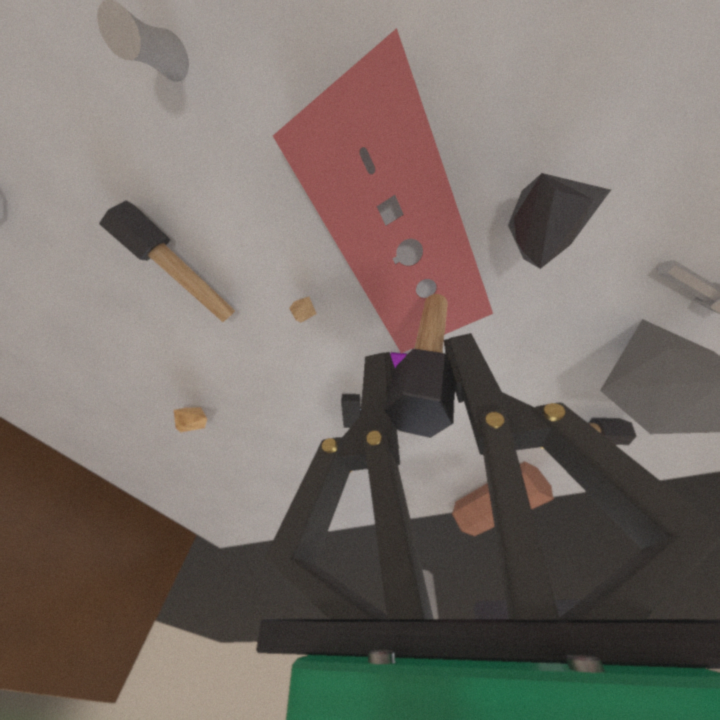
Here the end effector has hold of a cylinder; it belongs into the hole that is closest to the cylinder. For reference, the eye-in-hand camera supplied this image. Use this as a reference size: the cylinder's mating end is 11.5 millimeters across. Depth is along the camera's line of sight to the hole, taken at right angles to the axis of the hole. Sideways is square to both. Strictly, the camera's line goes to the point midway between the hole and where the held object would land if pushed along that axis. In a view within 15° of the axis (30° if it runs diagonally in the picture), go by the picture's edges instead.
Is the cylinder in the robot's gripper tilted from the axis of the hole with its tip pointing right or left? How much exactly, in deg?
Right, 13.5°

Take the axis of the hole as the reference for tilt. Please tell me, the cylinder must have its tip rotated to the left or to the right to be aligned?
To the left.
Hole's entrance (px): [426, 289]
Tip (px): [435, 304]
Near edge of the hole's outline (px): [422, 280]
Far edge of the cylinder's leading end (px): [439, 313]
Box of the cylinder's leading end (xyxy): [424, 293, 447, 313]
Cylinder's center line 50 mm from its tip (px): [425, 365]
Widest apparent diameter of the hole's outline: 21 px
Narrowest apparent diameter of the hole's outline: 19 px
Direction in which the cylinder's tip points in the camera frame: [0.27, -0.63, 0.72]
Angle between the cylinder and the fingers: 17.3°
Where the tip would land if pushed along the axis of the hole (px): [429, 288]
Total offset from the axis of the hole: 1.9 mm
